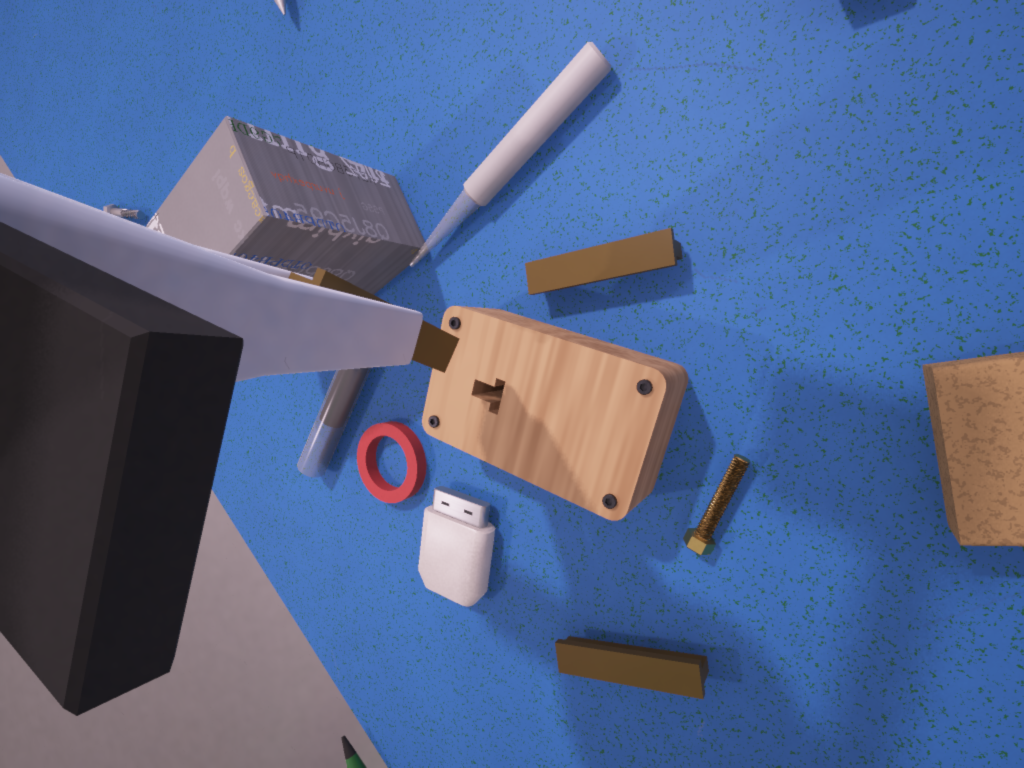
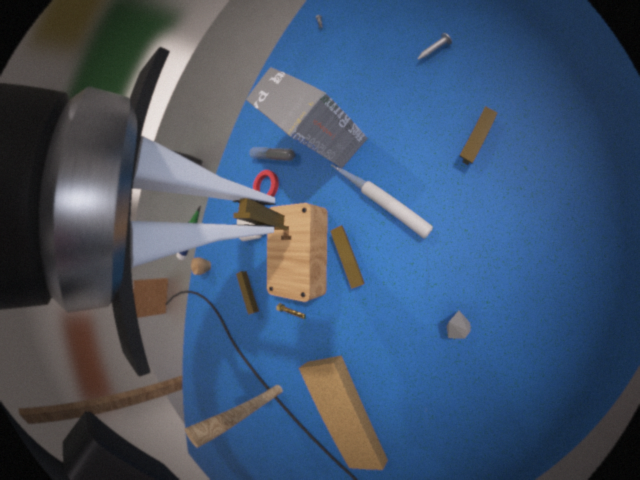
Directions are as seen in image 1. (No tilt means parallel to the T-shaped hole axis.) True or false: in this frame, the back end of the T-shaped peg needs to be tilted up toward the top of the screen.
False

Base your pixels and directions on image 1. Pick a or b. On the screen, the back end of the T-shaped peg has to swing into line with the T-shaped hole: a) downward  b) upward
a

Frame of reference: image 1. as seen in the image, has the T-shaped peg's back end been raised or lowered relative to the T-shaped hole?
it's been raised.

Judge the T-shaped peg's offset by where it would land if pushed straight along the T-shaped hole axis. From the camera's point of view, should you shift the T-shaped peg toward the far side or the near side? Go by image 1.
The near side

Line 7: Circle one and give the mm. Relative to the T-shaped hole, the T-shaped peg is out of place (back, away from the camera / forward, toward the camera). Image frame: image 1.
Back, away from the camera, 0.9 mm

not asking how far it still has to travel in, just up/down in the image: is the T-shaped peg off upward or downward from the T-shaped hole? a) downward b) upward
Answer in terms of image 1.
b
